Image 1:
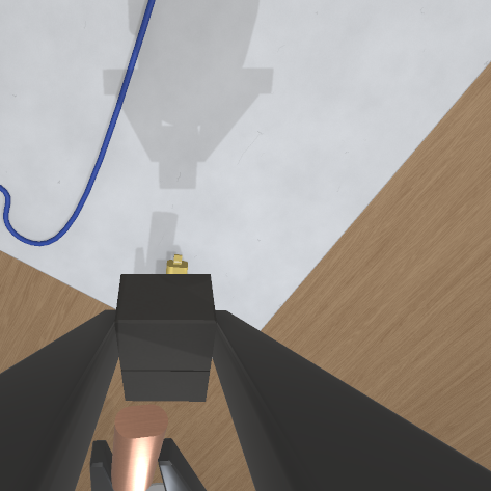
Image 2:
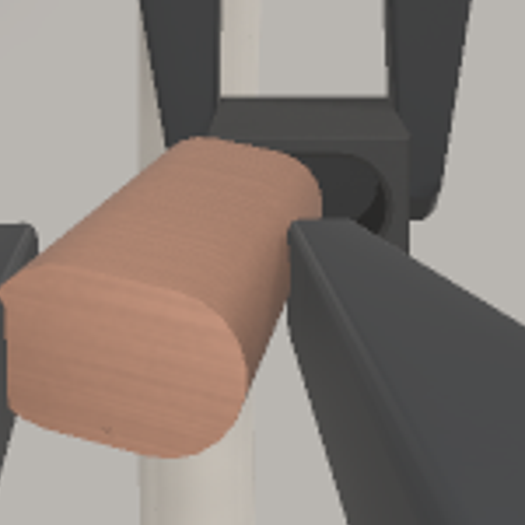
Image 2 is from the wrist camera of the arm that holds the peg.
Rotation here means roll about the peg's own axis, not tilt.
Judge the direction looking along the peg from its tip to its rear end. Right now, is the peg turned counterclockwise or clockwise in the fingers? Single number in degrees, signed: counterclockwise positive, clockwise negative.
10.8
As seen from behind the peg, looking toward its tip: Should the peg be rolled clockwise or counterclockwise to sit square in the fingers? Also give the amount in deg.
counterclockwise, 10.8°
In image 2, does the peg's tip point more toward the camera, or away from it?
away
